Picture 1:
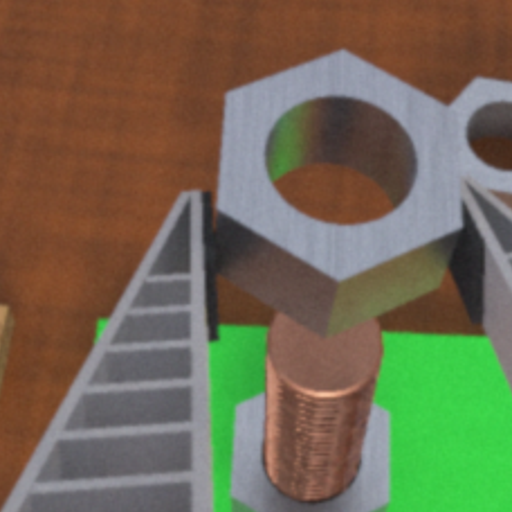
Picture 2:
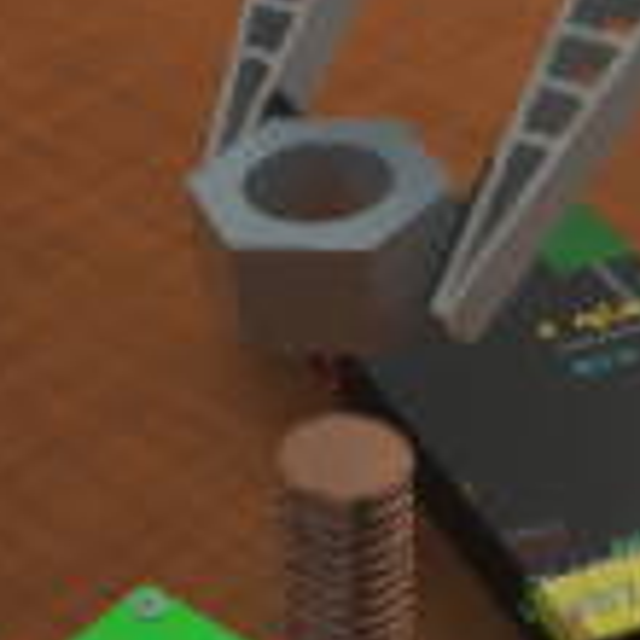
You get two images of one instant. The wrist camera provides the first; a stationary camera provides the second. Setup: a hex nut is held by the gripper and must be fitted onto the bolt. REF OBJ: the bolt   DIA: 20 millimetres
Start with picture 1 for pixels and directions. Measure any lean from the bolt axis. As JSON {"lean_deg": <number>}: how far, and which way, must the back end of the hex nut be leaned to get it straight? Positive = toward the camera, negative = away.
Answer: {"lean_deg": 3}

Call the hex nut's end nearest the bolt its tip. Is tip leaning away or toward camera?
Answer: toward

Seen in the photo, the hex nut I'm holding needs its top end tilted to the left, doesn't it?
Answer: Yes

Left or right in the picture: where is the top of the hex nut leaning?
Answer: Right

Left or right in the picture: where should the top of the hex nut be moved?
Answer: Left

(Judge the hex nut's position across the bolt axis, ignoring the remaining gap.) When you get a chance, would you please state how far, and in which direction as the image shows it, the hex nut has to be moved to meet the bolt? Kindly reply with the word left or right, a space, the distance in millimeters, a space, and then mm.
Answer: right 1.6 mm

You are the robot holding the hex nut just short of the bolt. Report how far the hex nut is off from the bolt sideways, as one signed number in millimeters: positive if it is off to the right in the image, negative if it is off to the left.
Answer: -1.6 mm

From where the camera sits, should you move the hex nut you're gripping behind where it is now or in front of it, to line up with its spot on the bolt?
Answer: In front

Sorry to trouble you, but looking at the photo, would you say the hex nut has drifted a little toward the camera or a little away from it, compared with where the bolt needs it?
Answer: away

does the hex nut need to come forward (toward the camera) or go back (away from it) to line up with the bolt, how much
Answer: forward, 4.5 mm
